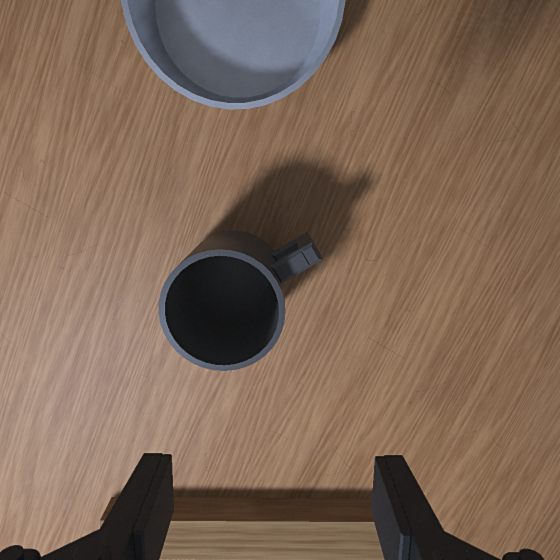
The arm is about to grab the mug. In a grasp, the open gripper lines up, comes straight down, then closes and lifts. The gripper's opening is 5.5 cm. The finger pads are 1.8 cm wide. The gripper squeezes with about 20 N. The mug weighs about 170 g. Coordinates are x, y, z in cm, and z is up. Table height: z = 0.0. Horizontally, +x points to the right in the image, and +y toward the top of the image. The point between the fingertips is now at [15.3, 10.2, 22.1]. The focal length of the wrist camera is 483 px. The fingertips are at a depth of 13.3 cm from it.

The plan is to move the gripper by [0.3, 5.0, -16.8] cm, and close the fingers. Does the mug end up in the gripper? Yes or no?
No

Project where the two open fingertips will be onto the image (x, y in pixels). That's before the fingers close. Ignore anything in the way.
[233, 226] and [326, 227]

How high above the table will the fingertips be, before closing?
5.3 cm

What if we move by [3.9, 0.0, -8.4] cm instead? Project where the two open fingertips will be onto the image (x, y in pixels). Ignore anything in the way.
[300, 361] and [424, 362]

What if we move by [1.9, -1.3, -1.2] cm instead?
[245, 491] and [423, 493]

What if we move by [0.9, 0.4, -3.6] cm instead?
[220, 406] and [378, 407]

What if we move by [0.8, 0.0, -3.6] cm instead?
[218, 415] and [375, 416]
